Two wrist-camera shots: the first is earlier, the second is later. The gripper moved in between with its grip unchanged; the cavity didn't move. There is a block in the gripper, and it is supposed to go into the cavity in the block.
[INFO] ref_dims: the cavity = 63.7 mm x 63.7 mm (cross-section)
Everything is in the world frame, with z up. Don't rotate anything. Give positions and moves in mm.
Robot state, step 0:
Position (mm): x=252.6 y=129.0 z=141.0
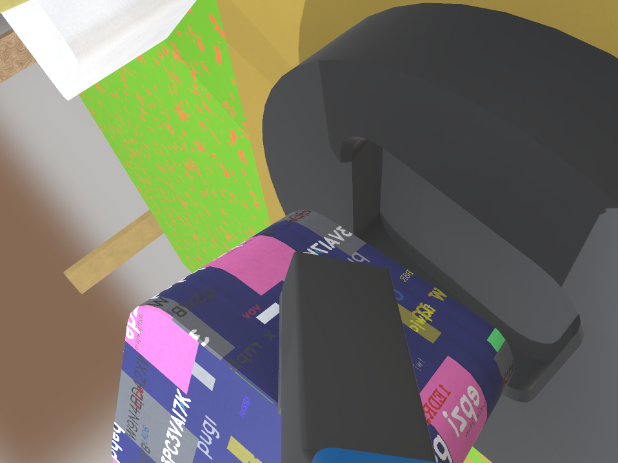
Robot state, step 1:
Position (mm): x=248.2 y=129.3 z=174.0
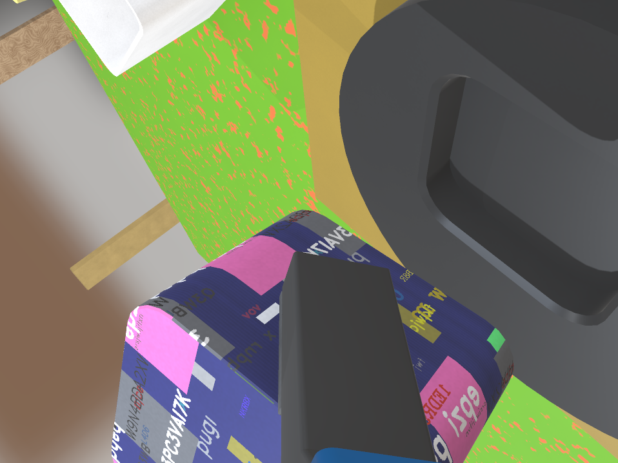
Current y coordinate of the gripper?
129.3 mm
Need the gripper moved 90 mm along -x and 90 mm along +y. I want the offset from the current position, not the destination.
x=-90.0 y=90.0 z=0.0
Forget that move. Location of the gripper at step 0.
x=252.6 y=129.0 z=141.0
